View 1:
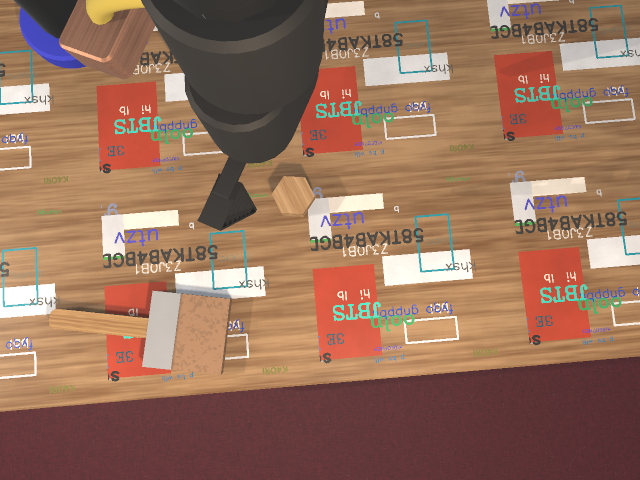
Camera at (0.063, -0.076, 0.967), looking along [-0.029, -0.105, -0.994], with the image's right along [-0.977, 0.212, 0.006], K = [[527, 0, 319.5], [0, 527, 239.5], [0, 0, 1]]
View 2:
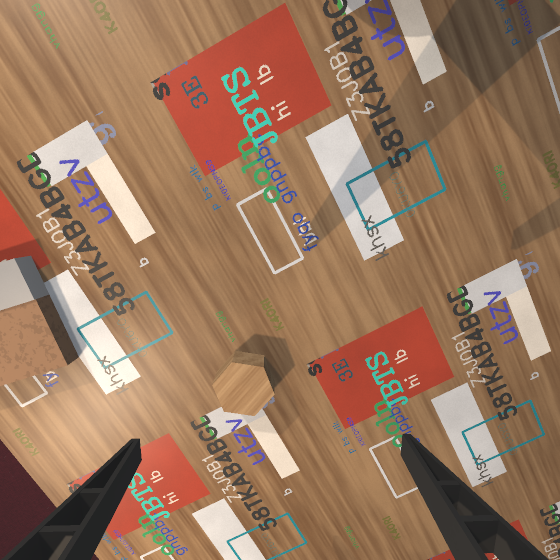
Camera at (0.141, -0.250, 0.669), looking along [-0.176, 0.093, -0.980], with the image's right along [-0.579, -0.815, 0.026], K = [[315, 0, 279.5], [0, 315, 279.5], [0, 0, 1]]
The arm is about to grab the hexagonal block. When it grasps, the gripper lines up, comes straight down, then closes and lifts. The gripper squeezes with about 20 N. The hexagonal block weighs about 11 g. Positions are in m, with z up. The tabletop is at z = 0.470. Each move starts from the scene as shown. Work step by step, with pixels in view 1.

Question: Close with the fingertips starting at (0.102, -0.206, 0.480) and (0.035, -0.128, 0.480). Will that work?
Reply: Open fingertips: (247, 171) and (334, 236)
Their height above the table: 0.010 m
Way in: clear.
The fingers overlap it by 0.008 m from their tips.
Width at the pads: 0.034 m
Once gripped, the pads press on it head-on.
Weight: about 11 g
Center of mass: (293, 196), 0.007 m horizontally from the middle of where it's gripped
The pads can hold that.
Answer: Yes.

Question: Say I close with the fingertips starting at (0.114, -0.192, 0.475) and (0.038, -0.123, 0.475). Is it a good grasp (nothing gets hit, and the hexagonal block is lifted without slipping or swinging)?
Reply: Open fingertips: (238, 188) and (332, 242)
Their height above the table: 0.005 m
Way in: clear.
The fingers overlap it by 0.012 m from their tips.
They meet a corner or a slope.
That's too steep for friction to hold.
Answer: No
